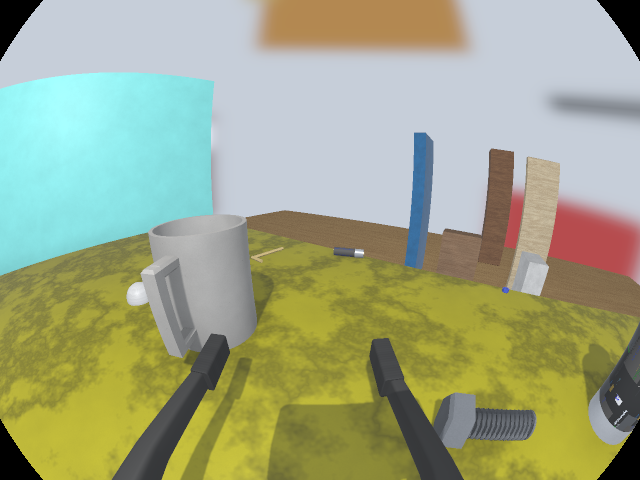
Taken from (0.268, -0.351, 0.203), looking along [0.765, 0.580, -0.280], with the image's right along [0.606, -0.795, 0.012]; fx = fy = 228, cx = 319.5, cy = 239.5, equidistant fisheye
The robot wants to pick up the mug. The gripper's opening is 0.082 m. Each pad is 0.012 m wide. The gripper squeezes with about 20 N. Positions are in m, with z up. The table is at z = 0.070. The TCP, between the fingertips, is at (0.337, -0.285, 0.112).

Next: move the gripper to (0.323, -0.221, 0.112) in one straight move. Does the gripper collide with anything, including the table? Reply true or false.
true
